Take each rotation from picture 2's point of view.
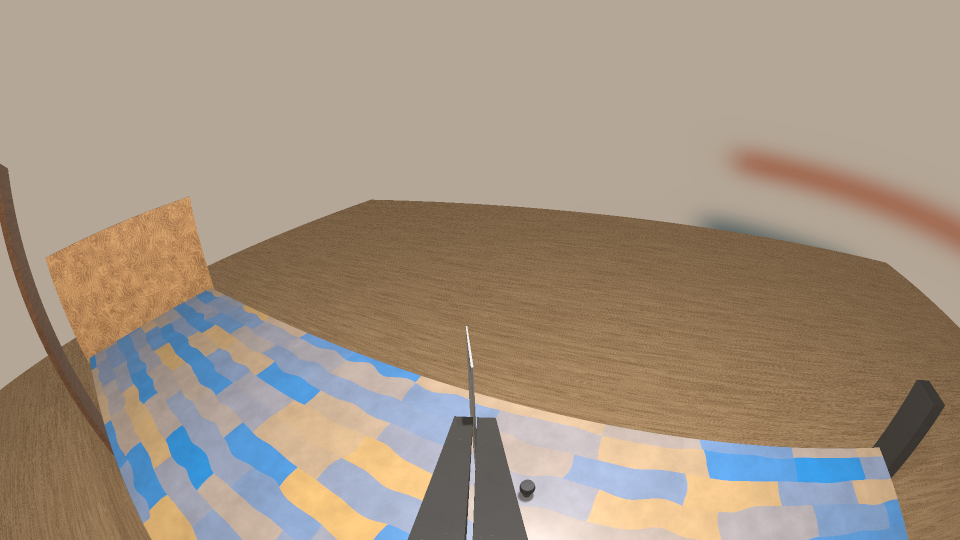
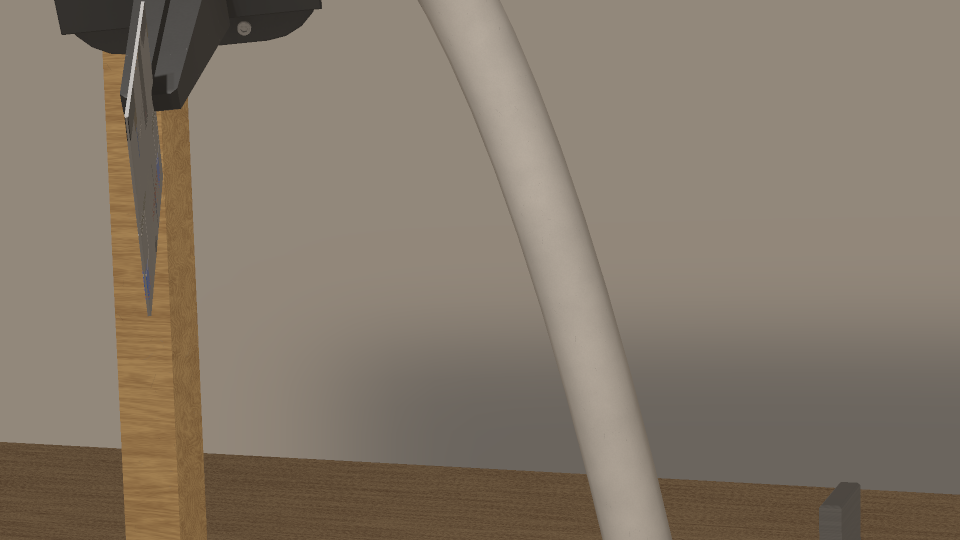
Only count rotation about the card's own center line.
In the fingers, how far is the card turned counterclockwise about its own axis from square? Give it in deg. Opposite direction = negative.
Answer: -4
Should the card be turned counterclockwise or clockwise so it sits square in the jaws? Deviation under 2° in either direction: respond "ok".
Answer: Counterclockwise
